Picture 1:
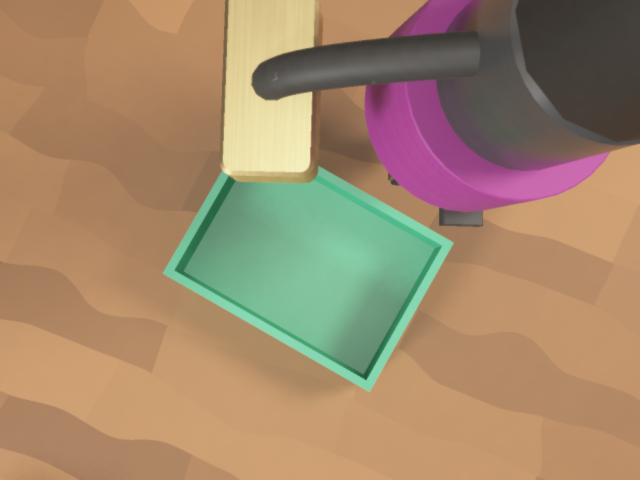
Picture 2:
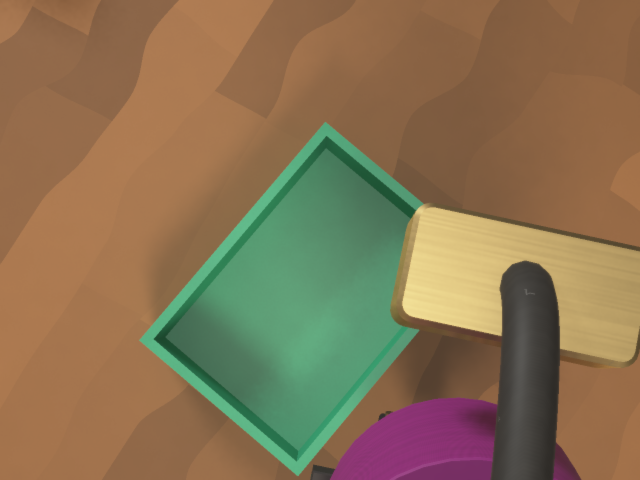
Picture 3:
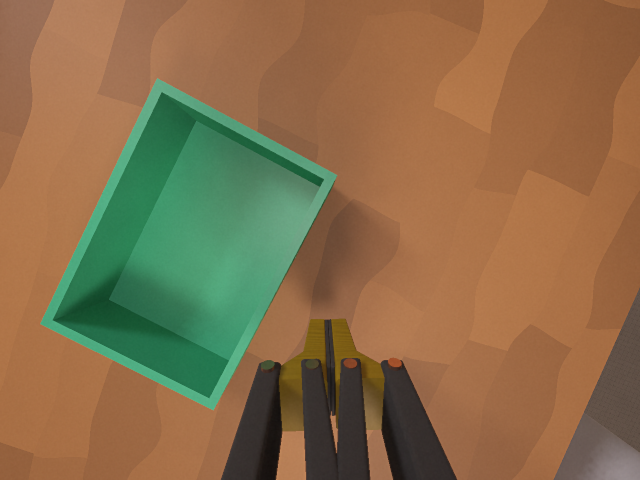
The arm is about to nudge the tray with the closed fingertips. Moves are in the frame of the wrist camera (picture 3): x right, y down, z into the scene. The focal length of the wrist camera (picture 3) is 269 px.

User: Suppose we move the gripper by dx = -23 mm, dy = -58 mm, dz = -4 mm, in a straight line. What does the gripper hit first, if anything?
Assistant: The tray

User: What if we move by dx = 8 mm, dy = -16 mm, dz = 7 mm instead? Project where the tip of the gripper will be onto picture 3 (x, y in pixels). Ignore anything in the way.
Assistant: (343, 302)
